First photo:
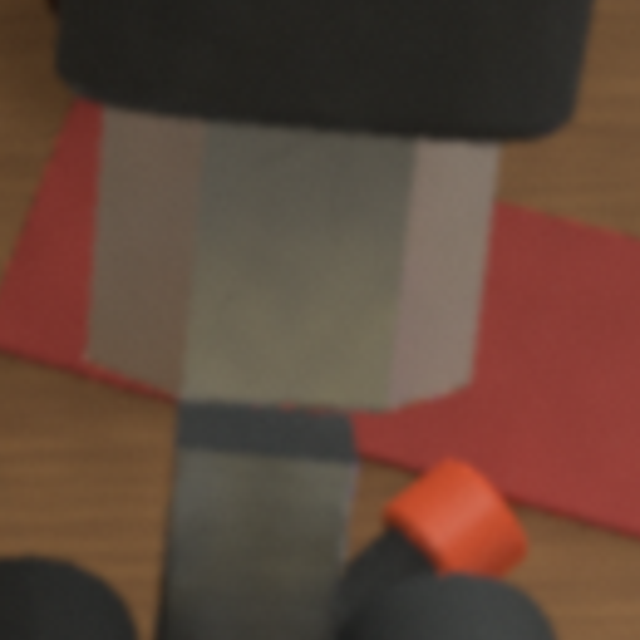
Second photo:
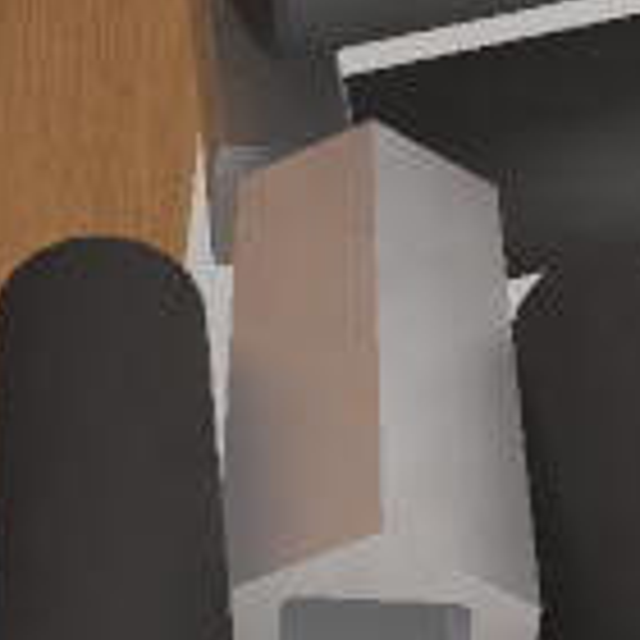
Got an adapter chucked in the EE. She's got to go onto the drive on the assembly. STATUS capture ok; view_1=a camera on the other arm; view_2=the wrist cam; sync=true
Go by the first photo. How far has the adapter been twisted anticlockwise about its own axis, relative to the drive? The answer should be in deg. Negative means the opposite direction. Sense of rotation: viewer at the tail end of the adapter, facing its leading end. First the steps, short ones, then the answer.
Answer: Across its leading end, its midline runs from [97, 364] to [457, 387]
Matched to the drive, that would run from [97, 363] to [457, 388]
So it's rolled about 1° anticlockwise
Answer: 1
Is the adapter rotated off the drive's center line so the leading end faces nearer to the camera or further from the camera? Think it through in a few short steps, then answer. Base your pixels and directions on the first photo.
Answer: Leading end at [276, 376]
10 mm back along its center line: [296, 174]
If it were straight, that would be at [301, 177]
The difference has a component of 3.4 px further from the camera
At about 3.85 px/mm, that's 3.4 / 3.85 = 0.9 mm
Its tail end leans asin(0.9 / 10) = 5° that way, so its leading end points nearer to the camera
Answer: Nearer
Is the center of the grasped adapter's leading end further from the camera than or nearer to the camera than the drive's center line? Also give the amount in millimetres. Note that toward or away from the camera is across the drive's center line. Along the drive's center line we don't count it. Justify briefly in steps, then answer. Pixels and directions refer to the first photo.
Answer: The first photo: leading end at [276, 376], drive at [265, 430]
The second photo: leading end at [362, 242], drive at [283, 207]
Let g be the gap along the axis, d the offset away from the first photo's camera, and s the offset to the right in the first photo
s ≈ 0.2 mm
In the first photo it looks 2.8 mm out along the axis: 0.96 g + 0.28 d = 2.8
In the second photo it looks 4.8 mm across the axis (right is positive): -0.98 d + 0.22 s = 4.8
Solving: g = 4.3 mm, d = -4.9 mm
Answer: Nearer, 4.9 mm
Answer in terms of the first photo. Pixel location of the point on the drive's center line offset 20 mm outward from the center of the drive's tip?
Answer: [314, 44]
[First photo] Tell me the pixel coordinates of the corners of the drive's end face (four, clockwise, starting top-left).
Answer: [177, 397], [351, 413], [360, 465], [174, 448]
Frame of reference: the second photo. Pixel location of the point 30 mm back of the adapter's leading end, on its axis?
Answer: [368, 541]
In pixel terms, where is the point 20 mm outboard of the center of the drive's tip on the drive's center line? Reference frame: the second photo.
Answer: [308, 381]
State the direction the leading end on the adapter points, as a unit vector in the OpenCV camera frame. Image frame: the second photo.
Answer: [0.08, -0.63, 0.77]
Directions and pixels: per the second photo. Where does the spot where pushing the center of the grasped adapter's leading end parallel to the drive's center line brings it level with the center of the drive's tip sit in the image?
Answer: [356, 207]
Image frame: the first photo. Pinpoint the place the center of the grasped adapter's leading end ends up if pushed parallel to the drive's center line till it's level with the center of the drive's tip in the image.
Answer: [266, 458]
